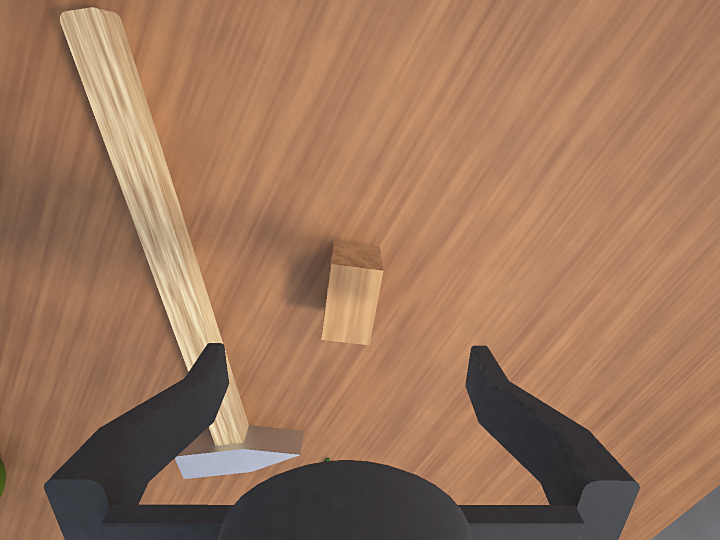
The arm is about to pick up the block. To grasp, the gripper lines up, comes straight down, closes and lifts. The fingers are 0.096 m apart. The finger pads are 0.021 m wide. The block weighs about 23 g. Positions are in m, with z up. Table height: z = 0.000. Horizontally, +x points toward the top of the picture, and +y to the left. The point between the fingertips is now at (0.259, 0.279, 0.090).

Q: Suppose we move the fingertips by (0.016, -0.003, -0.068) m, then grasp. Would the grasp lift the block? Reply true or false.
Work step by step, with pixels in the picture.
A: Open fingertips: (262, 259) and (445, 261)
Their height above the table: 0.022 m
Way in: clear.
The fingers overlap it by 0.010 m from their tips.
Width at the pads: 0.026 m
Once gripped, the pads press on it head-on.
Weight: about 23 g
Center of mass: (351, 292), 0.019 m horizontally from the middle of where it's gripped
The pads can hold that.
Answer: true

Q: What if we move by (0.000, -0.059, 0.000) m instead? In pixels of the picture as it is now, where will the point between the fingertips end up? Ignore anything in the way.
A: (496, 364)

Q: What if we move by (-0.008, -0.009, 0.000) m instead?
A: (371, 382)

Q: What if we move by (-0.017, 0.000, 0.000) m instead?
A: (348, 400)

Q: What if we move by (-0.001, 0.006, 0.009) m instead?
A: (332, 383)
